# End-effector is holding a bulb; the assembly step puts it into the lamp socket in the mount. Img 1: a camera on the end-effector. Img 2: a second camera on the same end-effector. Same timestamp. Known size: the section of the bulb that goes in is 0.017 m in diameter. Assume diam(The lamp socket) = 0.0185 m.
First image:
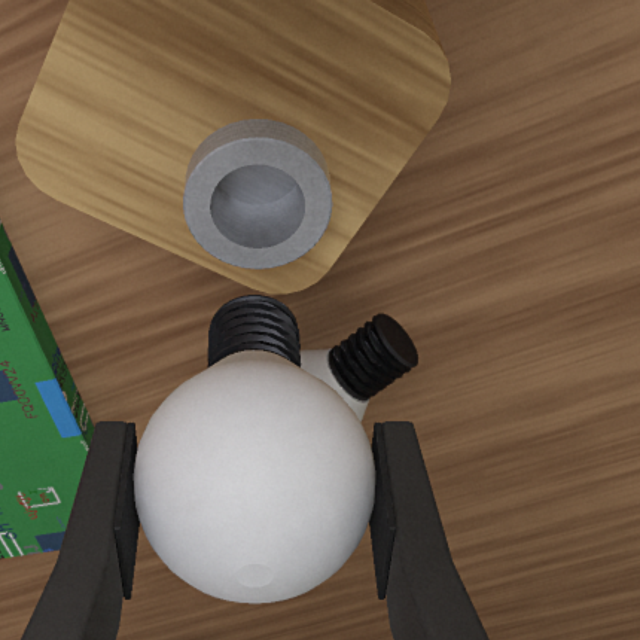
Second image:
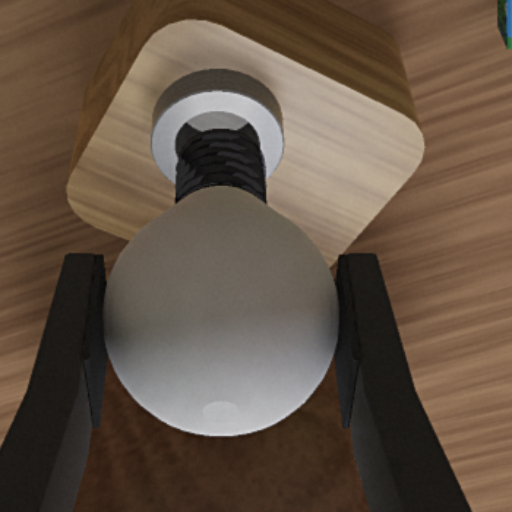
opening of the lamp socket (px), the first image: (257, 207)
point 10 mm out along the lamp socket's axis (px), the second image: (217, 175)
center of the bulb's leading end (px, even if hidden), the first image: (254, 329)
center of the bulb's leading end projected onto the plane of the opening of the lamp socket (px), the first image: (254, 263)
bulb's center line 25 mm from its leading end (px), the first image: (254, 420)
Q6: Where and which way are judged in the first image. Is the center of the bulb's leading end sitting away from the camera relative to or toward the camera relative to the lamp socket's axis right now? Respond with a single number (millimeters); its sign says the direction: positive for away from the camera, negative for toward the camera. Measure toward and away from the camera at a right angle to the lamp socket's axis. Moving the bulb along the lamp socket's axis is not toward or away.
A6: +13
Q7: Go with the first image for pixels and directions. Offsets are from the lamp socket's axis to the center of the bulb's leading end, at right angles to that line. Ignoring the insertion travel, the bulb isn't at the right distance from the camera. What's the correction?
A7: Bring it closer to the camera.
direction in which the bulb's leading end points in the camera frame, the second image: [0.00, -0.69, 0.73]
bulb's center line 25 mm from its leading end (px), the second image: (220, 254)
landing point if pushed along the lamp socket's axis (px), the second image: (220, 96)
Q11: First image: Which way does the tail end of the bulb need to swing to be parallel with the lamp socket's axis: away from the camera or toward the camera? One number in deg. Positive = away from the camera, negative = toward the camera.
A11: +1
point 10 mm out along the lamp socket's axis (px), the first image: (257, 235)
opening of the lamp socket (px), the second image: (217, 146)
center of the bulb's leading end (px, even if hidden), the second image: (220, 161)
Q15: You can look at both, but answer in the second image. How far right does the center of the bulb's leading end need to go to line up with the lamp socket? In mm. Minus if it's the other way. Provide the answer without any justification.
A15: -1
